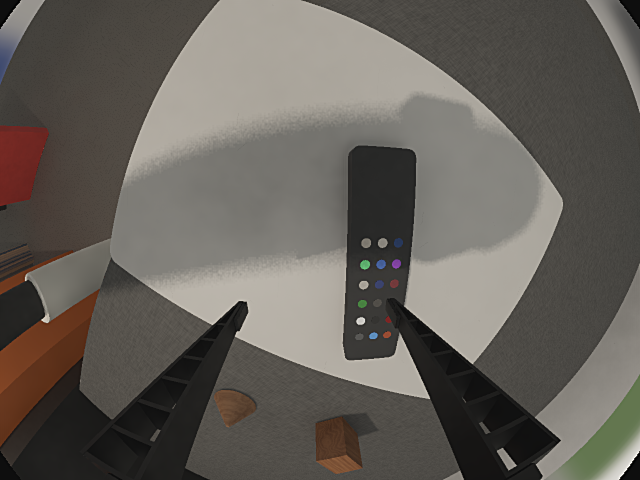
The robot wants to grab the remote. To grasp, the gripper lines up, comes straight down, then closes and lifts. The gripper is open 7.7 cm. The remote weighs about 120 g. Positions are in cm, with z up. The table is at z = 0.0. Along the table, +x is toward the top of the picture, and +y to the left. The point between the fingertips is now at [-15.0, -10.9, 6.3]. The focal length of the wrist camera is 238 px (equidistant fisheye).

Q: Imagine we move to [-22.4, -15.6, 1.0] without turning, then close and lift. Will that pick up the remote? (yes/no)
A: yes

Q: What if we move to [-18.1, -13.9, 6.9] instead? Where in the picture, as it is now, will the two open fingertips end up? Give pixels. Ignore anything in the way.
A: [303, 357] and [427, 346]

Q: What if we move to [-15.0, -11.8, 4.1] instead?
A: [270, 290] and [390, 286]

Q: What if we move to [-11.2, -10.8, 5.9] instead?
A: [242, 239] and [388, 236]

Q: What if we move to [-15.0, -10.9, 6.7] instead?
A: [246, 309] and [387, 307]
